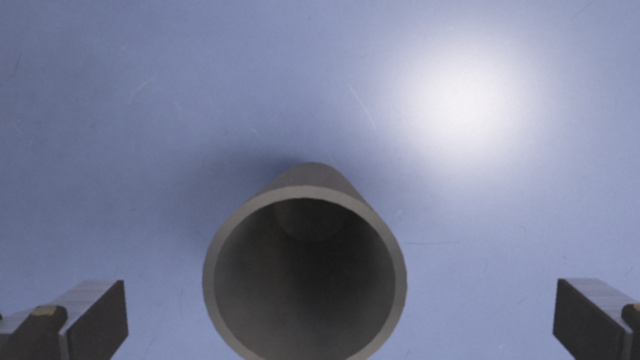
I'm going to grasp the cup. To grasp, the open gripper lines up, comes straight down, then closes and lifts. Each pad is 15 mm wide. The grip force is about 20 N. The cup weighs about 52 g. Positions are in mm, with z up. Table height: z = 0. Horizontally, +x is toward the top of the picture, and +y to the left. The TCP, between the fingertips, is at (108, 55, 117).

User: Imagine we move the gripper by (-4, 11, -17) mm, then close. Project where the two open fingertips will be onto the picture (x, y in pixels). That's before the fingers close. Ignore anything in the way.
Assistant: (112, 294) and (486, 292)

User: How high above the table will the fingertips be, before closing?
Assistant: 100 mm

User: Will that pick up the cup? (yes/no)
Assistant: no

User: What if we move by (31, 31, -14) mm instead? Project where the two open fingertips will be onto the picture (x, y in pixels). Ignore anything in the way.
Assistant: (27, 179) and (427, 177)

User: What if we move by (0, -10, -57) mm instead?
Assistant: (214, 237) and (508, 236)
